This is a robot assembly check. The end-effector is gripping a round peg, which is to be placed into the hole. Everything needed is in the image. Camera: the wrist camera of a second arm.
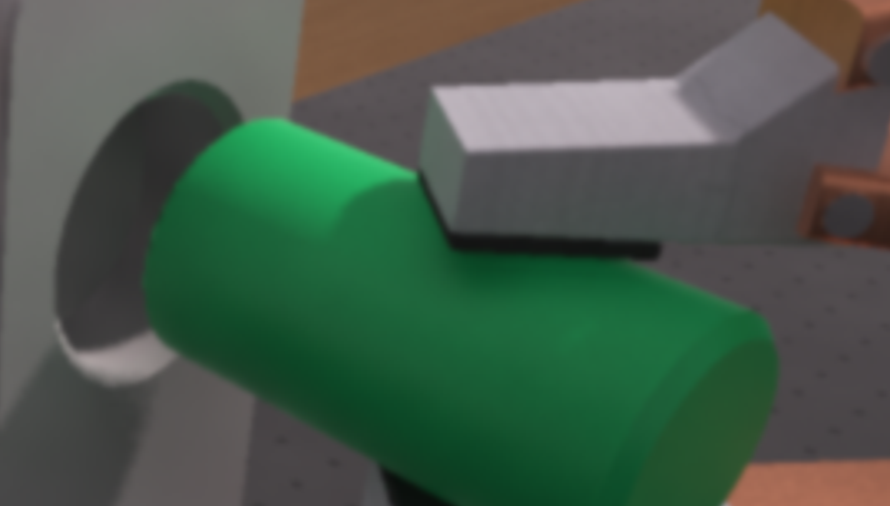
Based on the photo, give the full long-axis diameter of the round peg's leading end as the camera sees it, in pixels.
221
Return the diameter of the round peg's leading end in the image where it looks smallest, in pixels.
123
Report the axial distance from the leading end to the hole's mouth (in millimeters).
5.1
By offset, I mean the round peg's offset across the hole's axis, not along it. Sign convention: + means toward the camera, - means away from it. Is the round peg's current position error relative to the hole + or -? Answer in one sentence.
The error is -.
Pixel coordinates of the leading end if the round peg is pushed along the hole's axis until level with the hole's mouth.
[188, 223]
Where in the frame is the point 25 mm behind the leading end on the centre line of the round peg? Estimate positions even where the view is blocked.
[384, 312]
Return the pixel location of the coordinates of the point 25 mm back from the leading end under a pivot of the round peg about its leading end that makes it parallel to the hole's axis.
[398, 294]
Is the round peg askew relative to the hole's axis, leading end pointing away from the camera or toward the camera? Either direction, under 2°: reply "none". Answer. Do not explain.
Away
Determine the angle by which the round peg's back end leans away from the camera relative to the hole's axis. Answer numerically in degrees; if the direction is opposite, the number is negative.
-3
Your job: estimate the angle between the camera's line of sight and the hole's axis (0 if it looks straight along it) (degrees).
57
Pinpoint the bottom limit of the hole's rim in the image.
[110, 370]
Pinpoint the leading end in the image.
[221, 234]
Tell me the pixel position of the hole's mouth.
[158, 237]
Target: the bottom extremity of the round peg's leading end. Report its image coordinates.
[175, 333]
